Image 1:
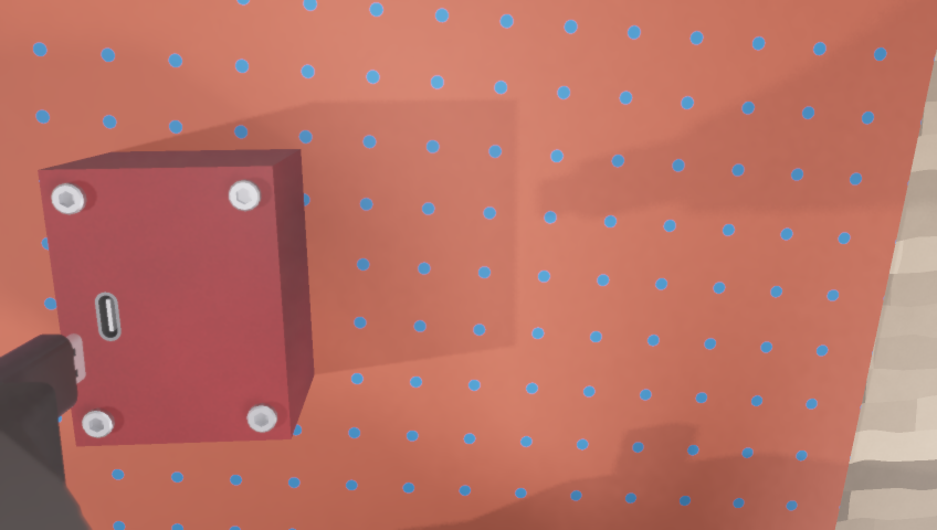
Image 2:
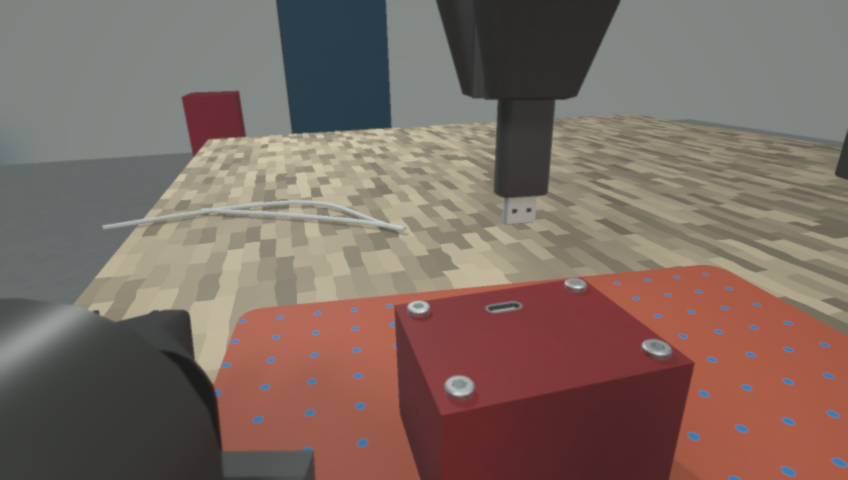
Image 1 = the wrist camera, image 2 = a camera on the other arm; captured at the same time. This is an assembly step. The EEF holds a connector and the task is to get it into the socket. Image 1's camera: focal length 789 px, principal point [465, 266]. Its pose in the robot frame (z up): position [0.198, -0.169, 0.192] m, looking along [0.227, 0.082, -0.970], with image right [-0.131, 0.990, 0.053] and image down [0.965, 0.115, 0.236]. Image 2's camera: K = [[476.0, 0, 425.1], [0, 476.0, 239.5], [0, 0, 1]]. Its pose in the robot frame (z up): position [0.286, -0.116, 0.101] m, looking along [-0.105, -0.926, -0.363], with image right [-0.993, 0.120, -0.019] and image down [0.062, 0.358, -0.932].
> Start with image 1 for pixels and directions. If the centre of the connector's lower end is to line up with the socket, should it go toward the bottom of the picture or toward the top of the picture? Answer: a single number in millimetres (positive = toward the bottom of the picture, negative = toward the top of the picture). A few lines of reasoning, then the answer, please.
Leading end at [77, 356], socket at [108, 316]
Gap along the axis ≈ 25.5 mm
Pushed straight in, it lands at [130, 312]
Its miss has a component of 3.6 px toward the top of the picture
Scale that way ≈ 4.8 px/mm
Offset = 3.6 / 4.8 = 0.8 mm
So: 0.8
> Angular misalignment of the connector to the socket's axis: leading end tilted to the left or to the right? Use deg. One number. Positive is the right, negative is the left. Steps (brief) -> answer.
Leading end at [77, 356]
10 mm back along its center line: [47, 377]
If it were straight, that would be at [49, 378]
The difference has a component of 2.6 px to the left
At about 6.54 px/mm, that's 2.6 / 6.54 = 0.4 mm
Its tail end leans asin(0.4 / 10) = 2° that way, so its leading end points to the right
So: 2
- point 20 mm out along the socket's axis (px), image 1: [64, 350]
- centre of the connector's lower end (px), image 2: [518, 222]
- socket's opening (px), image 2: [503, 307]
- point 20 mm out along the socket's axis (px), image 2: [507, 237]
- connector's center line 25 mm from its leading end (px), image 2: [525, 115]
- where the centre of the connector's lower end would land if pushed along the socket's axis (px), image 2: [513, 315]
